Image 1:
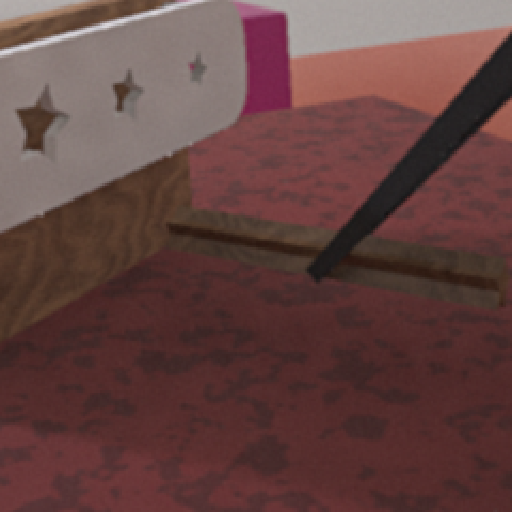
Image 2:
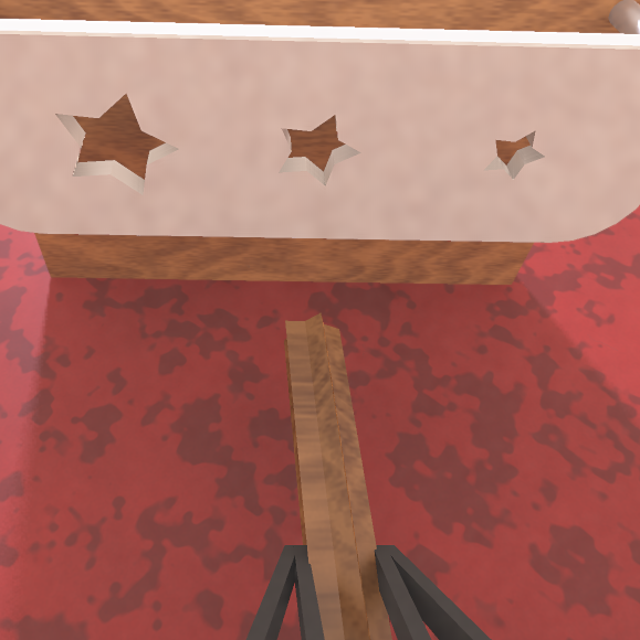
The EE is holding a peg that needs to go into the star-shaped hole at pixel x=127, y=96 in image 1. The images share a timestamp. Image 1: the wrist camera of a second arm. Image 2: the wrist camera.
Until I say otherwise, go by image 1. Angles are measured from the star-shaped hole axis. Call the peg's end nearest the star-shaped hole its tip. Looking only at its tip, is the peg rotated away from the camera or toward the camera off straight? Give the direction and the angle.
Toward the camera, 3°
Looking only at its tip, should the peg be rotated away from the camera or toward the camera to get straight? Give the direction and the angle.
Away from the camera, 3°
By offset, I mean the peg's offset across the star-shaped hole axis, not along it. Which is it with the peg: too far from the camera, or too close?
Too far from the camera, 13 mm.
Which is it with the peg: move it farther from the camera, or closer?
Move it closer to the camera, 13 mm.
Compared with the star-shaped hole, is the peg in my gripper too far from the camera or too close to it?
It's too far from the camera.
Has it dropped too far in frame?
Yes
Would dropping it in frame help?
No
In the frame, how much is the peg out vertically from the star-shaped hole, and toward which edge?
35 mm, toward the bottom edge
